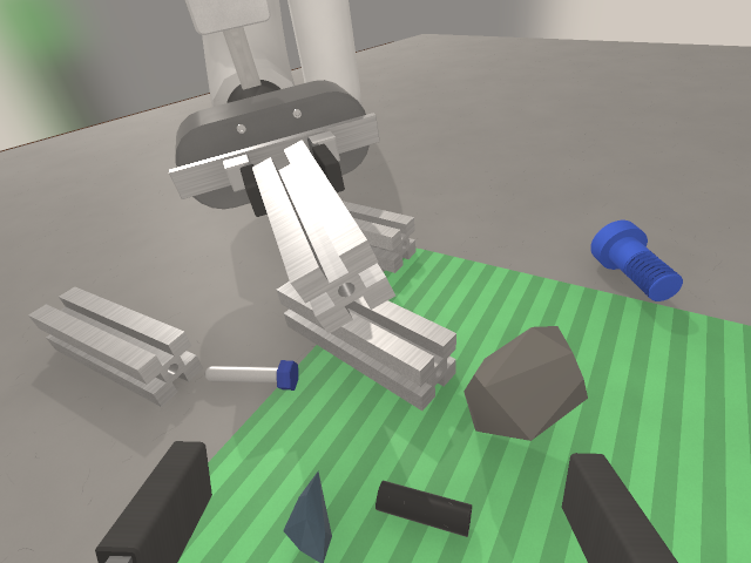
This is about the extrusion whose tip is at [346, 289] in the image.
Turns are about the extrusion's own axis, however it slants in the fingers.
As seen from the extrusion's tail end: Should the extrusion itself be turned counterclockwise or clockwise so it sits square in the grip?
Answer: counterclockwise

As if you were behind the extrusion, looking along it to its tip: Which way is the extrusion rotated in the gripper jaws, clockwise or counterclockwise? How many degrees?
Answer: 13.3° clockwise
